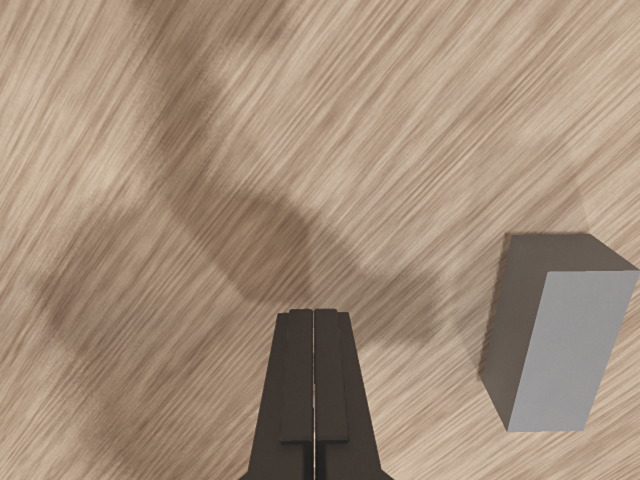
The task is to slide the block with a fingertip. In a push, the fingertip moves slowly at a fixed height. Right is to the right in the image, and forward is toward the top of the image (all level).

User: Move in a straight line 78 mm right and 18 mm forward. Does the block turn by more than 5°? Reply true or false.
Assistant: true
